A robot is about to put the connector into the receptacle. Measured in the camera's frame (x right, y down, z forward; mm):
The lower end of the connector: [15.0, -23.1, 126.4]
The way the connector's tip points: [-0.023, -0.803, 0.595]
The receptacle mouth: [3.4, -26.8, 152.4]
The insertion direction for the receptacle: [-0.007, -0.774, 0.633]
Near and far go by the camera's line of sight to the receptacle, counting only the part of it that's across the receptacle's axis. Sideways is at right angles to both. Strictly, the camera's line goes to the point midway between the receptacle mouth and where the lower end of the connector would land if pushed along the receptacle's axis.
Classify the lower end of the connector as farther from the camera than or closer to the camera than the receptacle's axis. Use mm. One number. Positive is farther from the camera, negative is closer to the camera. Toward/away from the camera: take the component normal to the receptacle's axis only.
-16.4

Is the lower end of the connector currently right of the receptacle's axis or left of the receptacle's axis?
Right

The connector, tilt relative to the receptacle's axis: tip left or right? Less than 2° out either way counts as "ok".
ok

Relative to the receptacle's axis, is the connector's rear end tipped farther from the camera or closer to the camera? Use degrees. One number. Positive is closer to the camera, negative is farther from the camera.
-3
